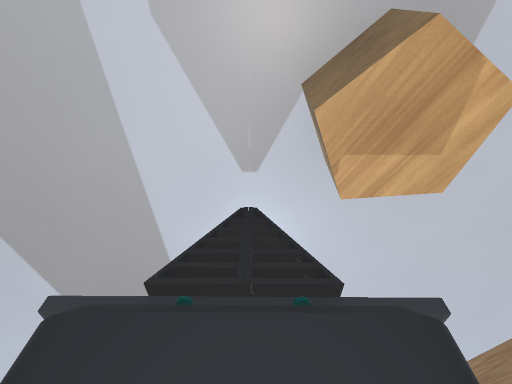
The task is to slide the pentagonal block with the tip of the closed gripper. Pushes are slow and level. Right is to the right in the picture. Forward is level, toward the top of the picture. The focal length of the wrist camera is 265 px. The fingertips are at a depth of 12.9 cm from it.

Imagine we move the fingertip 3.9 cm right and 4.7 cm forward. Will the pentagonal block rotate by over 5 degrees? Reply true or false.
true

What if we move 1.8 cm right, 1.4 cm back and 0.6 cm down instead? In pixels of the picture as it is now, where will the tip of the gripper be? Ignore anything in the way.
(282, 228)
